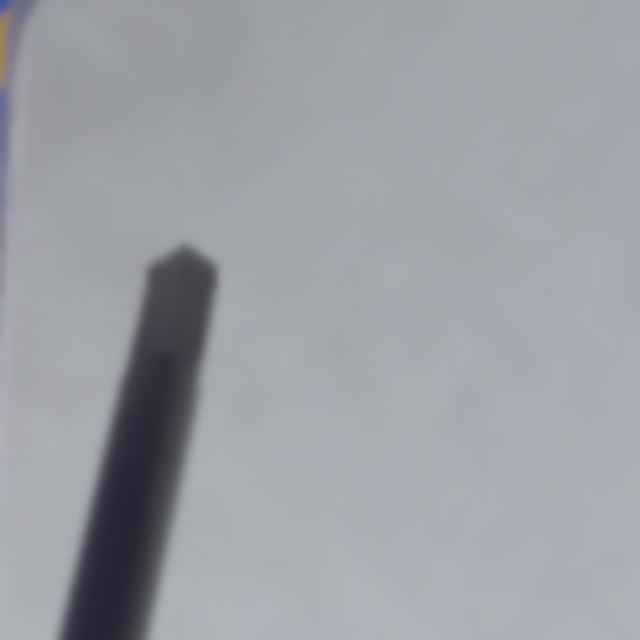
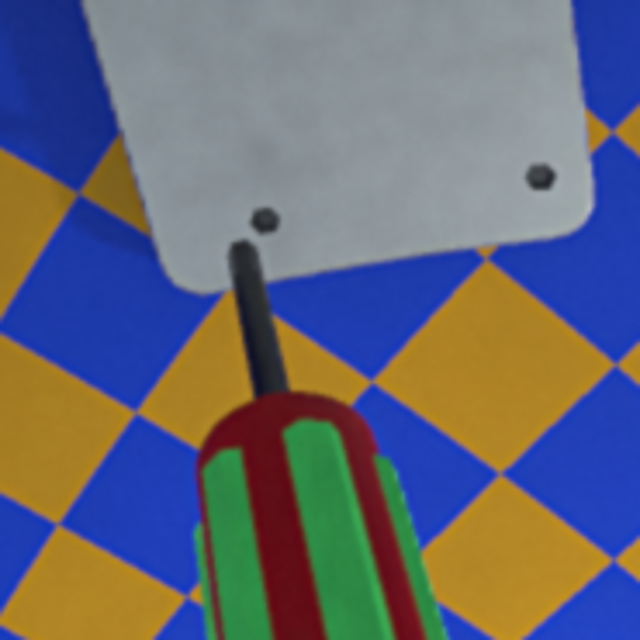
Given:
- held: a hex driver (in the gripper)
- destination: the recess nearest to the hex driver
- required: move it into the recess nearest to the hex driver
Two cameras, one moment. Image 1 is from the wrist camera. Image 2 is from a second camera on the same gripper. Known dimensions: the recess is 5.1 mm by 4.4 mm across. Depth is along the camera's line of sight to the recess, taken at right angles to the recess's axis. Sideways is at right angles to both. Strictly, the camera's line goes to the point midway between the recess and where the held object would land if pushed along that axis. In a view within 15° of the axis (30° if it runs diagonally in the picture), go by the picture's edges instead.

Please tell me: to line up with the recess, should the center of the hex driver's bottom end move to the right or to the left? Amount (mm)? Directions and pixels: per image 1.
0.1 mm right
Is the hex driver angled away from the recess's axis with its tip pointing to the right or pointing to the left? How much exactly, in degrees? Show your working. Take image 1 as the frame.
Tip at (181, 294)
30 mm back along its center line: (110, 609)
If it were straight, that would be at (242, 522)
The difference has a component of 152.4 px to the left
At about 20.48 px/mm, that's 152.4 / 20.48 = 7.4 mm
Its rear end leans asin(7.4 / 30) = 14° that way, so its tip points to the right
Answer: 14° right
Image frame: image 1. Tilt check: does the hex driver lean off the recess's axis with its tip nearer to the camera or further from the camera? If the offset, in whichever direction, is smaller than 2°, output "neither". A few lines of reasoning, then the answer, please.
Tip at (181, 294)
30 mm back along its center line: (110, 609)
If it were straight, that would be at (242, 522)
The difference has a component of 40.2 px further from the camera
At about 19.2 px/mm, that's 40.2 / 19.2 = 2.1 mm
Its rear end leans asin(2.1 / 30) = 4° that way, so its tip points nearer to the camera
Answer: nearer
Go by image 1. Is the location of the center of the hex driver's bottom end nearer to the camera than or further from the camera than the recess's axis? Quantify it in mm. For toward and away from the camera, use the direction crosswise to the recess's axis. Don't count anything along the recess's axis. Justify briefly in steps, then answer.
Image 1: tip at (181, 294), recess at (180, 288)
Image 2: tip at (241, 250), recess at (265, 220)
Let g be the gap along the axis, d the offset away from image 1's camera, and s the offset to the right in image 1
s ≈ -0.1 mm
In image 1 it looks 0.3 mm out along the axis: 0.35 g + 0.94 d = 0.3
In image 2 it looks 5.4 mm out along the axis: 0.31 g - 0.76 d - 0.58 s = 5.4
Solving: g = 9.4 mm, d = -3.2 mm
Answer: 3.2 mm nearer
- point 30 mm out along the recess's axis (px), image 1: (237, 501)
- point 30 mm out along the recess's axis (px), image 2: (243, 286)
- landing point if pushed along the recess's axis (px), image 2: (248, 232)
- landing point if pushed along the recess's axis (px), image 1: (165, 234)
